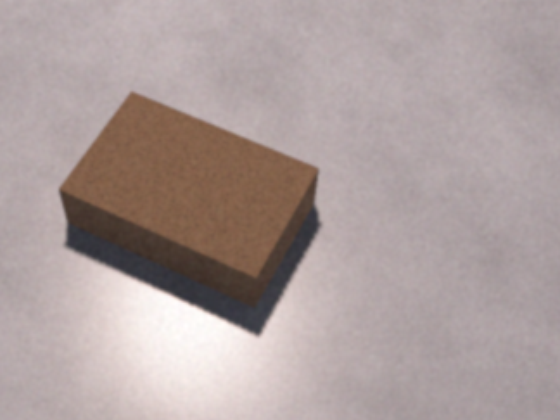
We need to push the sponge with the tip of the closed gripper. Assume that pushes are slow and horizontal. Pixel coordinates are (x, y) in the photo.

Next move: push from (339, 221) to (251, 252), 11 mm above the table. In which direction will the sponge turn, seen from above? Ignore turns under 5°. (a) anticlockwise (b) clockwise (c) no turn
b
